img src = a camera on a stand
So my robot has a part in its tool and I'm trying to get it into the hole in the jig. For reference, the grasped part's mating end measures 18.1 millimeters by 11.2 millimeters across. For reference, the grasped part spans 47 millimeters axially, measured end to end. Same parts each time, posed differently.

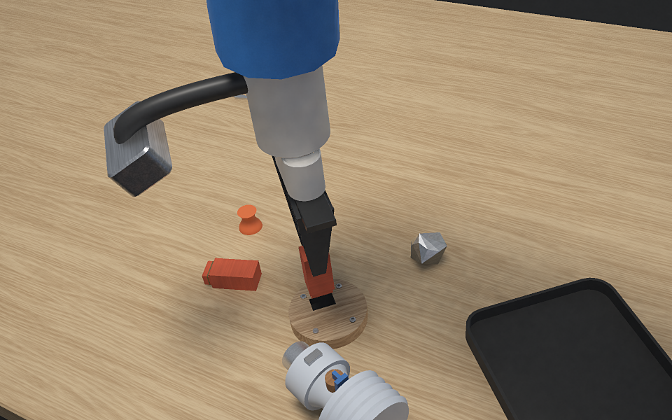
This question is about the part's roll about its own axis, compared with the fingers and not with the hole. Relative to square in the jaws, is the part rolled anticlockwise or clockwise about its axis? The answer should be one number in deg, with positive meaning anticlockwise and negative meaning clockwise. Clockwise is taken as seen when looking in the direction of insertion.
0
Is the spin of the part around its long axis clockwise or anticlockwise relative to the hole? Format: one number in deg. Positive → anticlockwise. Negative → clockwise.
0
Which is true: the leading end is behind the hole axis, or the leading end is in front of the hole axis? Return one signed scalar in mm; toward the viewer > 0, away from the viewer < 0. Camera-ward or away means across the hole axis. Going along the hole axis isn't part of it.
0.0

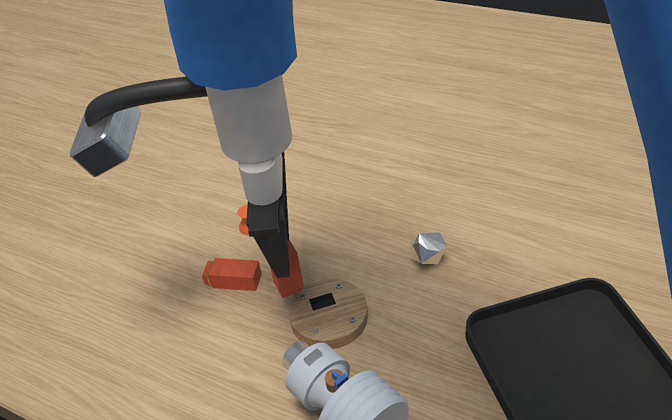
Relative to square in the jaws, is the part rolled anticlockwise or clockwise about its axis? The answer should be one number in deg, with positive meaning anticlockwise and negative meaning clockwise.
22
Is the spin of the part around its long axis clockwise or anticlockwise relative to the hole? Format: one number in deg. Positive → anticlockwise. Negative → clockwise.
8
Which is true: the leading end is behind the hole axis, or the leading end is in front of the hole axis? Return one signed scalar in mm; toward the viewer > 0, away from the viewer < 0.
-16.4

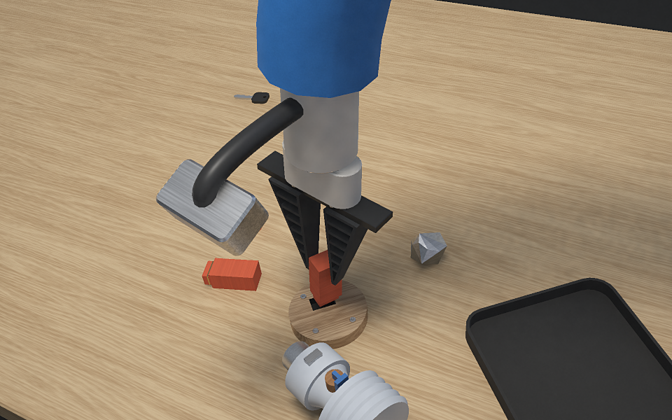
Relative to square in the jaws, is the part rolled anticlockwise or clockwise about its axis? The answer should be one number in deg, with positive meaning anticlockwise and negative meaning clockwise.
-22
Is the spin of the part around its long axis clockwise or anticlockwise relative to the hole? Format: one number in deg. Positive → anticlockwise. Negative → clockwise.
13
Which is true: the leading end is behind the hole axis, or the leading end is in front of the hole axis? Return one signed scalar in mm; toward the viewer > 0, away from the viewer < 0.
-2.0

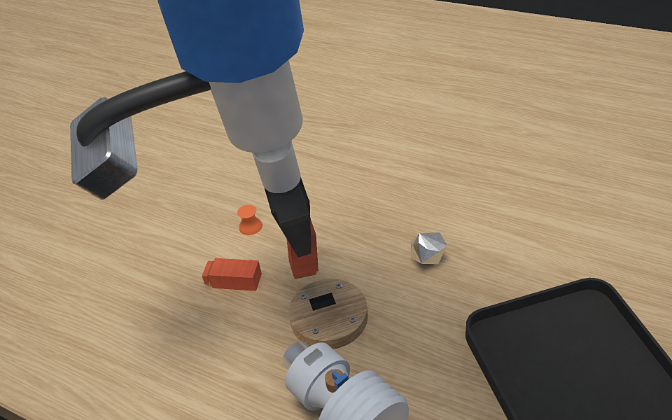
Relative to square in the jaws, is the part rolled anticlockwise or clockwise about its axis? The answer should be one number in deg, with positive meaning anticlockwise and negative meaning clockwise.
-1
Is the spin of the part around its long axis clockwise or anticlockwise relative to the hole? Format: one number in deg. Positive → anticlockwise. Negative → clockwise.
-2
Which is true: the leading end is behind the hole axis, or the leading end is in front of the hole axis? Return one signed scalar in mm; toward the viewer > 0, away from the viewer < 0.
-8.8

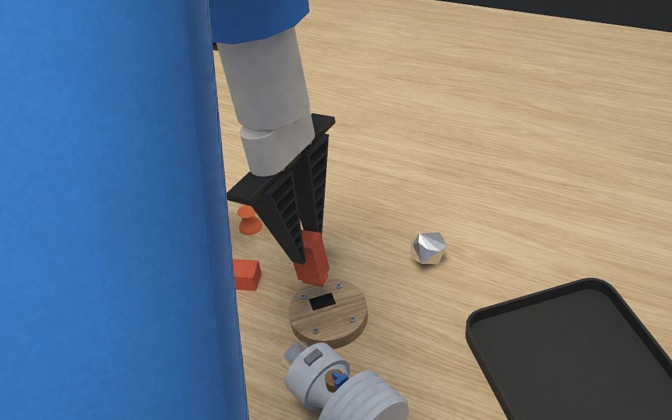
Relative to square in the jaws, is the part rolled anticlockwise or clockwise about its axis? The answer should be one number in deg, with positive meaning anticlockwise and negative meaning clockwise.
8
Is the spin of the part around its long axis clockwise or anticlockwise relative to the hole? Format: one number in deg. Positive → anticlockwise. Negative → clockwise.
-39
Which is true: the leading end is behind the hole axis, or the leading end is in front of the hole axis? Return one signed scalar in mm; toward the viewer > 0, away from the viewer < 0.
-2.2

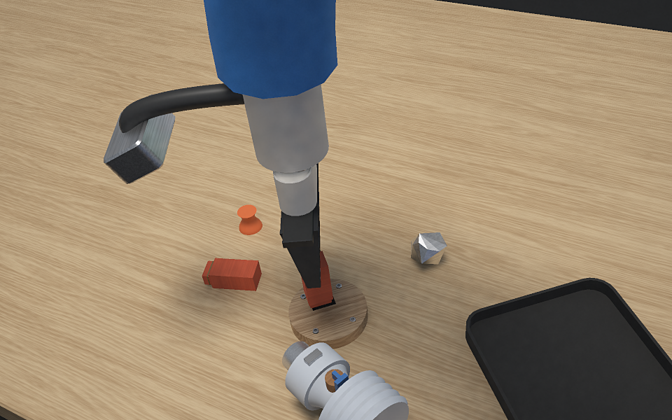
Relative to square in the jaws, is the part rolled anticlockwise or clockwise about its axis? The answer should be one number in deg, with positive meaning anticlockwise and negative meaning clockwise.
15
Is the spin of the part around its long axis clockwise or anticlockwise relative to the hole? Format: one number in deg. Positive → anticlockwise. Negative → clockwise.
0
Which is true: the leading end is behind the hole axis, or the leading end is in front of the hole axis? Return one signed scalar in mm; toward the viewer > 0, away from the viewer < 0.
0.5

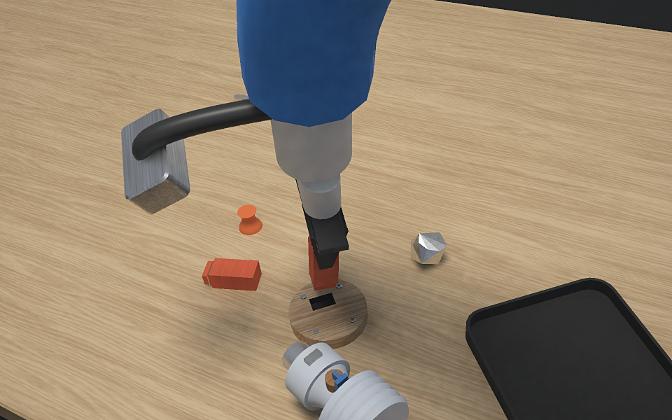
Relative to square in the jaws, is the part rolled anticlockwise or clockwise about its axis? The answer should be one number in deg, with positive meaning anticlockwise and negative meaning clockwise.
2
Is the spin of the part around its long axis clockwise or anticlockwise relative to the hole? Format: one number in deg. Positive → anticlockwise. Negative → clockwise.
-1
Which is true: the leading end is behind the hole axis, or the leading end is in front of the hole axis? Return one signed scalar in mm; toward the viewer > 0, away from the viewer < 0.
-7.0

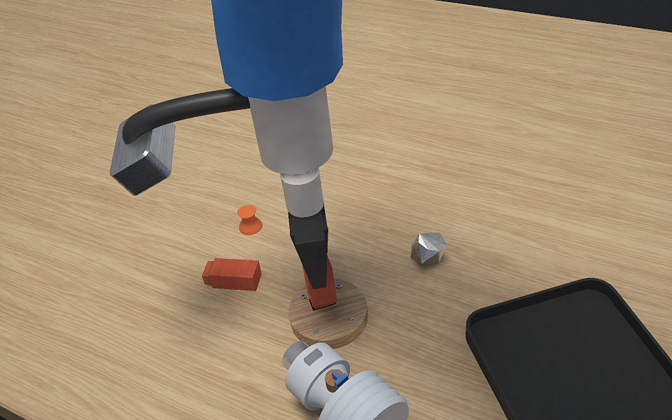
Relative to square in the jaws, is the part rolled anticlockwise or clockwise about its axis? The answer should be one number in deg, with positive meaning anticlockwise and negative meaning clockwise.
10
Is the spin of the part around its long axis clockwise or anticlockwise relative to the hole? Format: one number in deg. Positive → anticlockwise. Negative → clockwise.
0
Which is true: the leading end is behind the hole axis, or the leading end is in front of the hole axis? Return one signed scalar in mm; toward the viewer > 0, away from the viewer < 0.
0.3
